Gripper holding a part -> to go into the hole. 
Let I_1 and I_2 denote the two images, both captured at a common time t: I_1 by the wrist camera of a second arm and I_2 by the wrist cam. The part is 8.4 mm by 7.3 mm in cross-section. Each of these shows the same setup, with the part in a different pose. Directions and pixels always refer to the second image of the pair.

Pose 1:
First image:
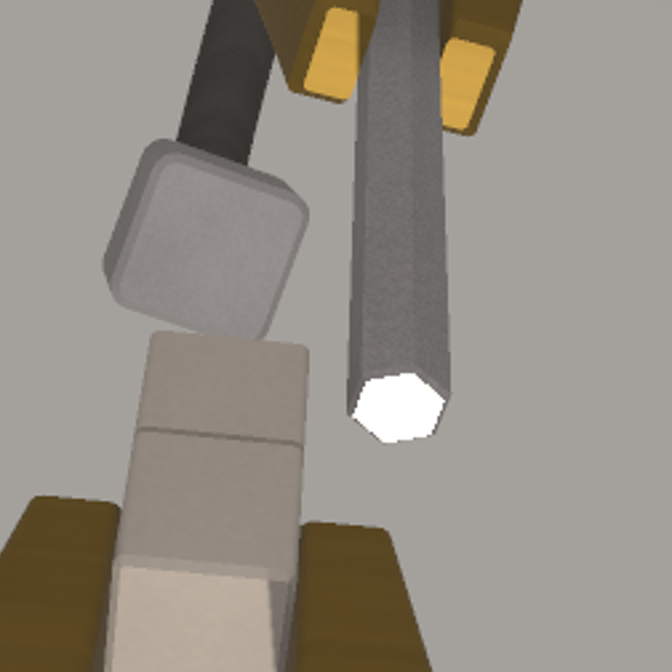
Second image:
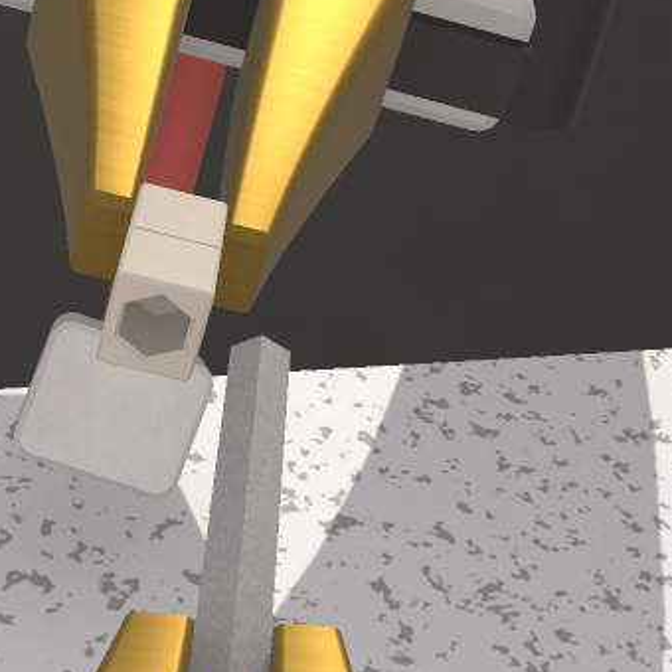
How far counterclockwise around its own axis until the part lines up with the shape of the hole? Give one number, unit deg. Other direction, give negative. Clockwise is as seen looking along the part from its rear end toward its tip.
-10
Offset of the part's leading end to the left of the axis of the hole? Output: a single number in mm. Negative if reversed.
-13.4

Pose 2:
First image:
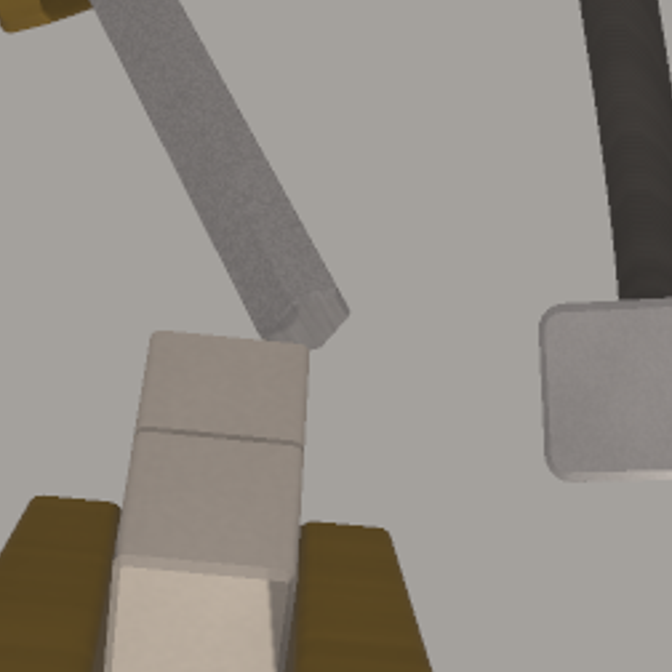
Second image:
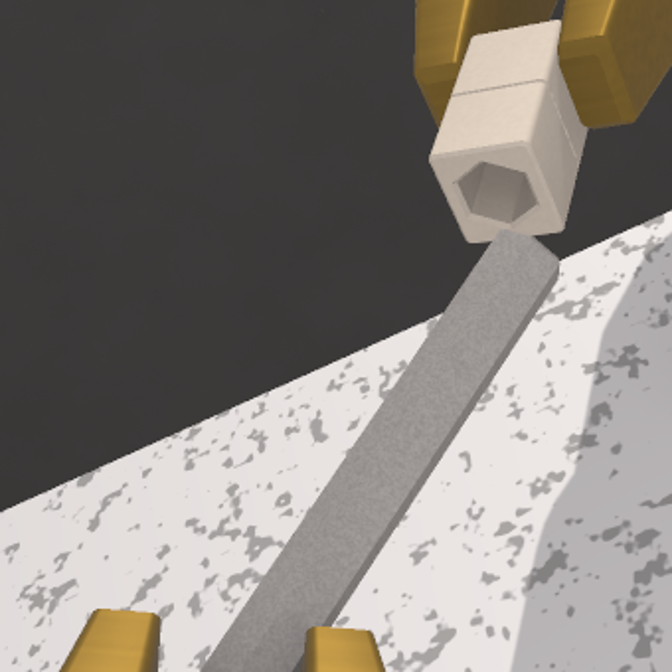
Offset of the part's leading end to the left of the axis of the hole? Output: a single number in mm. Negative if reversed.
-5.3
